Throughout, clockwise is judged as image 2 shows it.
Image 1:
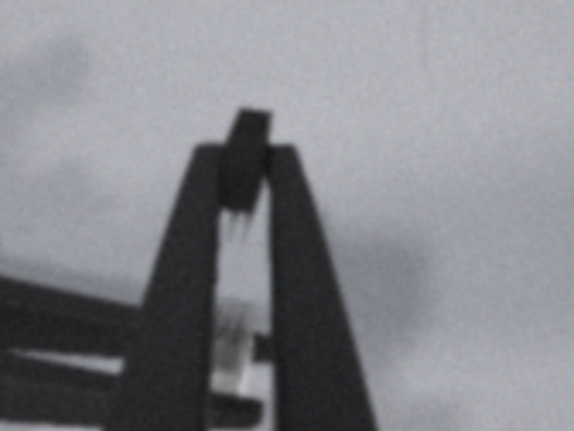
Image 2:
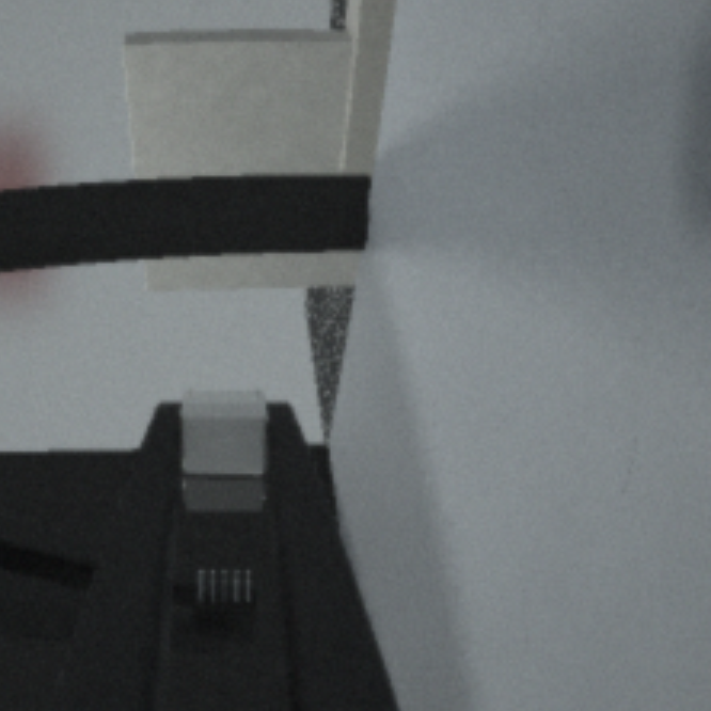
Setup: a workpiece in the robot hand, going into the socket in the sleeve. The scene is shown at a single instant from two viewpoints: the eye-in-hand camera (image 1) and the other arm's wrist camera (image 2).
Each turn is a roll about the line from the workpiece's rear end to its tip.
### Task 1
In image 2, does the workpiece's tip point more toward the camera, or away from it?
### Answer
Toward

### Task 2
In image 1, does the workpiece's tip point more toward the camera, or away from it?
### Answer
Away
